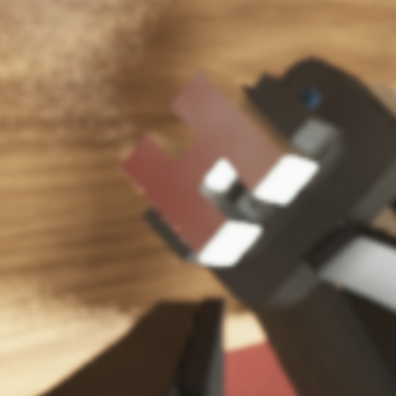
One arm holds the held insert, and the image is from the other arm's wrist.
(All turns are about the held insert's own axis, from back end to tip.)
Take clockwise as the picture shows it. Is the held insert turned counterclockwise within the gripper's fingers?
yes
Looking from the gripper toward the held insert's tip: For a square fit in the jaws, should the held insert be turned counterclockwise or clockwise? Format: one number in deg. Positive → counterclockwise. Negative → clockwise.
6
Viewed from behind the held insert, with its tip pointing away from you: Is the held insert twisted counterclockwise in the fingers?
no
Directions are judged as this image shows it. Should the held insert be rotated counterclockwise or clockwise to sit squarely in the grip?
clockwise
